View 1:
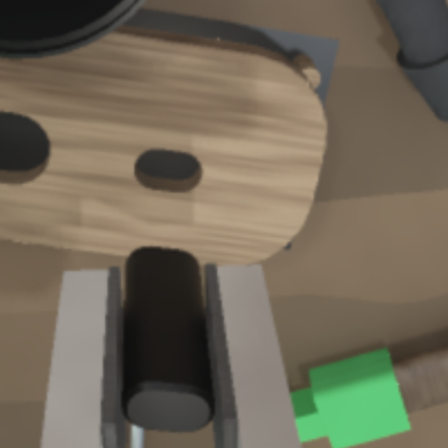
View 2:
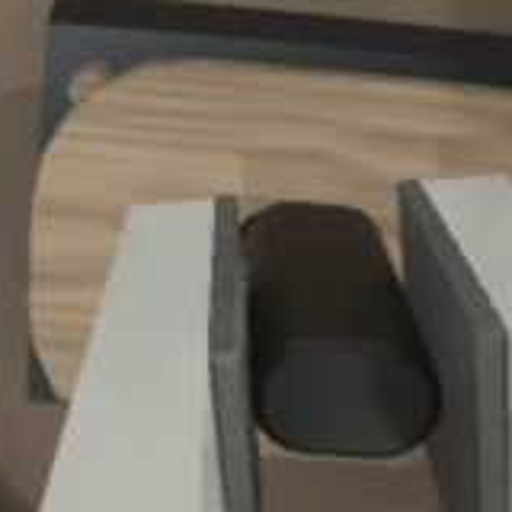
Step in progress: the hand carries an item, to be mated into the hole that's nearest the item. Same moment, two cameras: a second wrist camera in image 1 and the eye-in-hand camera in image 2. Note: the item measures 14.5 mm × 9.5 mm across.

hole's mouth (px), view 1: [168, 171]
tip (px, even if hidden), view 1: [162, 266]
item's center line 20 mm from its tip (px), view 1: [164, 323]
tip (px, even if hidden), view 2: [313, 245]
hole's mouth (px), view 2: [290, 249]
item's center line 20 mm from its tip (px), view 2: [326, 302]
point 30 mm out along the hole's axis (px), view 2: [302, 326]
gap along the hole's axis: 27.2 mm
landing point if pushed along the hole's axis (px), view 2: [300, 187]
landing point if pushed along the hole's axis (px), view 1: [160, 204]

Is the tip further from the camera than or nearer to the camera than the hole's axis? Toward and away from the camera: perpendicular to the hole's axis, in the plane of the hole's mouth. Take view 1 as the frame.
further

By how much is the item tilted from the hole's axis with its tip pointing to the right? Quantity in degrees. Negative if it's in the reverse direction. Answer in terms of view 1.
0

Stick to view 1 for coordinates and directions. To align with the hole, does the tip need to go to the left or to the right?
right

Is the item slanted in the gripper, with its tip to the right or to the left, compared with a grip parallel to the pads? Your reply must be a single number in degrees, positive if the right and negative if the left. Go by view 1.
0

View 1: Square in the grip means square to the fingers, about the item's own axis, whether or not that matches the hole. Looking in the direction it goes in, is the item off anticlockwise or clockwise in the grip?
clockwise

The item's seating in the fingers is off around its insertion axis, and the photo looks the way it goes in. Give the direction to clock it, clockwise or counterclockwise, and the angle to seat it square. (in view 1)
counterclockwise, 10°

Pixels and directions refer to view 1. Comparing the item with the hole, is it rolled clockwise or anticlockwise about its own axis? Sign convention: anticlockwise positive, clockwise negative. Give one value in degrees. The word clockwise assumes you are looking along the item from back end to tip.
0

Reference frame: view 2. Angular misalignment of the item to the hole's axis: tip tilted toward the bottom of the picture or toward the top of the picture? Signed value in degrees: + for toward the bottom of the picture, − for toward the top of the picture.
0

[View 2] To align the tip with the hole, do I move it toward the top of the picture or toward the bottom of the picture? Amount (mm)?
8.0 mm down
